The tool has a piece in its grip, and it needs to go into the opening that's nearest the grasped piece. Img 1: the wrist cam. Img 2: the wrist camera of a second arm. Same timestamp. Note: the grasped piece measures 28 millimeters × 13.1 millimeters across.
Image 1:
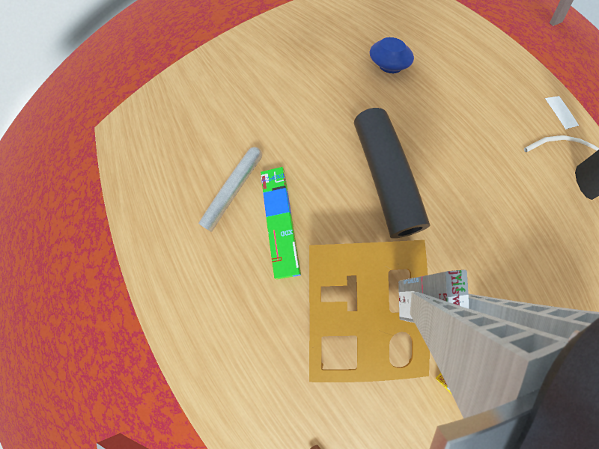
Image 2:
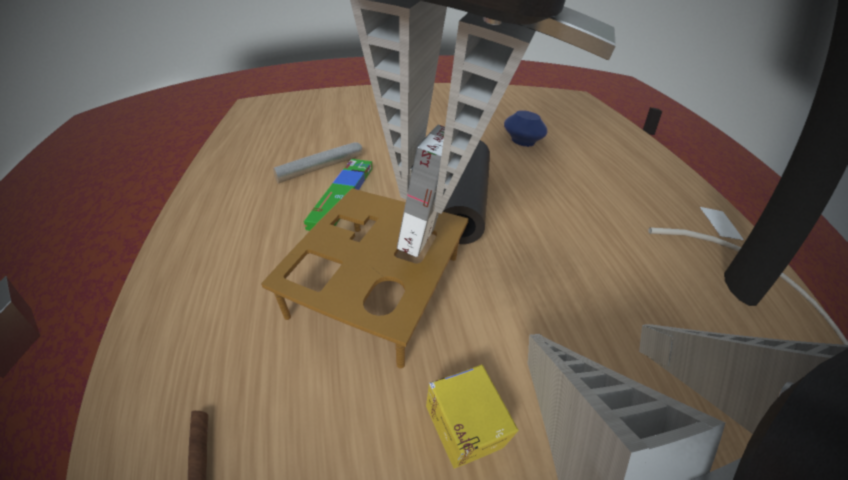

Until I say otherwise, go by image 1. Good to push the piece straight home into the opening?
No. Swing the piece's back end 9.3° left, pivoting on its tip. Shift the piece 2.5 mm left and 7.1 mm up in the image. Then push it straight in.
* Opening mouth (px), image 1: (400, 290)
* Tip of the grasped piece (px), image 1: (407, 299)
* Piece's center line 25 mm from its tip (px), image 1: (422, 299)
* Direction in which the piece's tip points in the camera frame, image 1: [0.00, 0.27, 0.96]
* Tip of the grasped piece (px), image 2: (416, 237)
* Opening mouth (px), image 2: (416, 243)
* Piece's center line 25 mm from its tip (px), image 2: (424, 205)
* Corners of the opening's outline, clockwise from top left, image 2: (413, 224), (438, 231), (420, 264), (391, 256)
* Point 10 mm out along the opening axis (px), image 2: (416, 231)
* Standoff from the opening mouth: 11.5 mm
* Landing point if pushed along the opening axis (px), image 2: (415, 251)
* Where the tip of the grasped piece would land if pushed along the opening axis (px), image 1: (404, 299)
